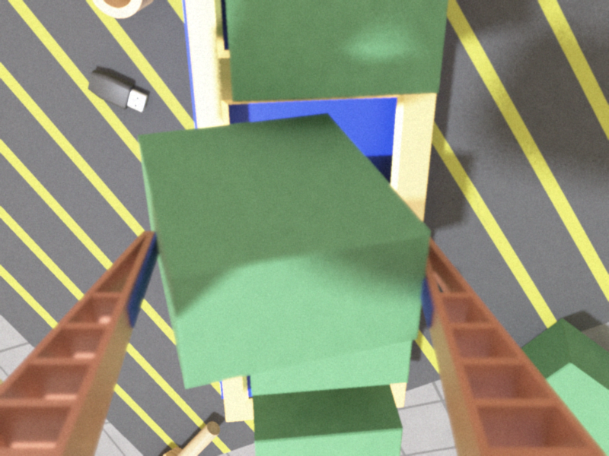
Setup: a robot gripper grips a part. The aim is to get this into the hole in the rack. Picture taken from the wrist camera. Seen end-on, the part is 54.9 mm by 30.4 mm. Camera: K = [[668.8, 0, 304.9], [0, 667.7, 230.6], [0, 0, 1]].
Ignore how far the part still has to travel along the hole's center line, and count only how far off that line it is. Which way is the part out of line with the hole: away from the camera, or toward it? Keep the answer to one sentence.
It is out of line toward the camera.

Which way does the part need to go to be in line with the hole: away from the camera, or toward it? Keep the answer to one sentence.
It needs to go away from the camera.

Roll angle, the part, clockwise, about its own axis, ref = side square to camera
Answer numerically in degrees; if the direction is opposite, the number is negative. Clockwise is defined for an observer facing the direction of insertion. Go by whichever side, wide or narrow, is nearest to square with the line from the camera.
20

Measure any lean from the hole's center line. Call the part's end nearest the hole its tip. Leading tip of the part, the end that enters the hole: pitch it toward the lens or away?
Away

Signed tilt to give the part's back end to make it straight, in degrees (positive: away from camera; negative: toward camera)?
-2°

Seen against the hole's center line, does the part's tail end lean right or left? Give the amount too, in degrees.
right, 11°

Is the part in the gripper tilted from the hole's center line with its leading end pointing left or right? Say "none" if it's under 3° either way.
left
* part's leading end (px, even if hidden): (238, 170)
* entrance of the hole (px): (313, 147)
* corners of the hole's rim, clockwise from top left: (227, 105), (398, 98), (391, 186), (233, 194)
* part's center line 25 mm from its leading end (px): (258, 211)
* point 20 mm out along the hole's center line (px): (320, 173)
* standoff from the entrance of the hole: 38.9 mm
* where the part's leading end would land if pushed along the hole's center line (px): (235, 119)
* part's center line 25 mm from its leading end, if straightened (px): (240, 212)
